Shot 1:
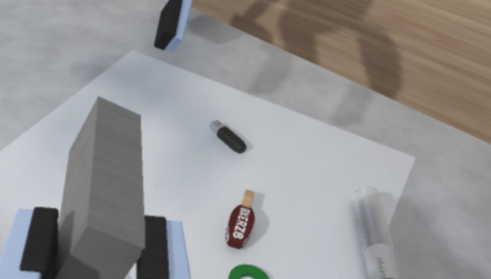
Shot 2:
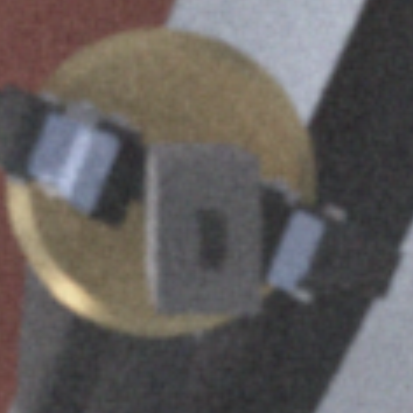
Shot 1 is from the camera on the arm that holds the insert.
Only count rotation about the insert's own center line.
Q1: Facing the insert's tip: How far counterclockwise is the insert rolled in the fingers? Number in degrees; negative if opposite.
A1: +22
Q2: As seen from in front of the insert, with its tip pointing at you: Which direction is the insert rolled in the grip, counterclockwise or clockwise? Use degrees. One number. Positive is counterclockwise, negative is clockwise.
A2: +22
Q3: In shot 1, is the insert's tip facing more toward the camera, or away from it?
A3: away
